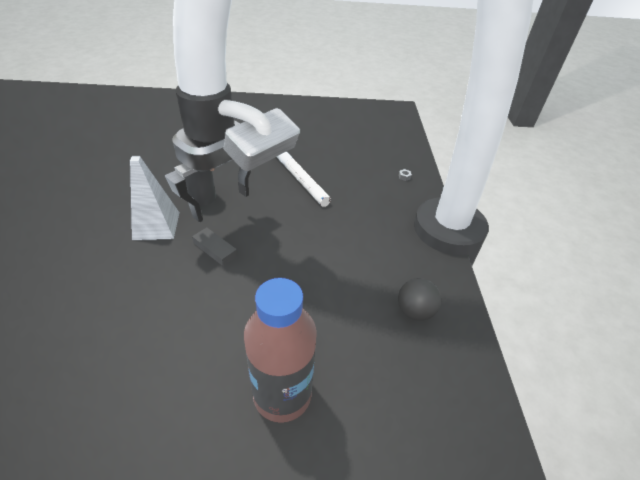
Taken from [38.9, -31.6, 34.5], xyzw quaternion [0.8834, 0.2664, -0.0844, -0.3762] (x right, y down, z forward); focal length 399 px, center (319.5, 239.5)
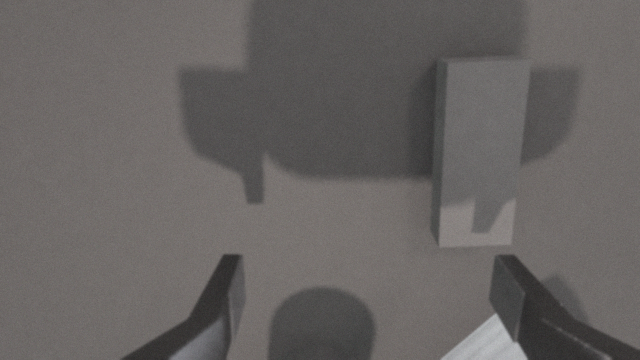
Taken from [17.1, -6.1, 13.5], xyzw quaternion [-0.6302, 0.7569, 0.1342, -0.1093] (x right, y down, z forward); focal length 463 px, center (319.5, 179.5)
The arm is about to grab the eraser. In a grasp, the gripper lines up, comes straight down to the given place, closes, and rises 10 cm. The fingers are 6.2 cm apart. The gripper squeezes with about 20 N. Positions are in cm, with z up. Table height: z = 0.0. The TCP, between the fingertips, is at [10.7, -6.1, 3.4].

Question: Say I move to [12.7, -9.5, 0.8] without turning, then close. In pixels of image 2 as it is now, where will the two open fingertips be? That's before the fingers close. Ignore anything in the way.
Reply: [359, 150] and [577, 150]

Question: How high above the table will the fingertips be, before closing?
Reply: 0.8 cm

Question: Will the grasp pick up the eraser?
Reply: Yes

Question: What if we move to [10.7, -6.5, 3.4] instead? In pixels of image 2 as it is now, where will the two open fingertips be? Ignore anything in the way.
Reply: [261, 274] and [509, 274]

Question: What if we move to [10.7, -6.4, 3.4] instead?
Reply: [257, 275] and [504, 275]

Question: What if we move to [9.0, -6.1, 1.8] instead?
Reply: [267, 299] and [476, 299]
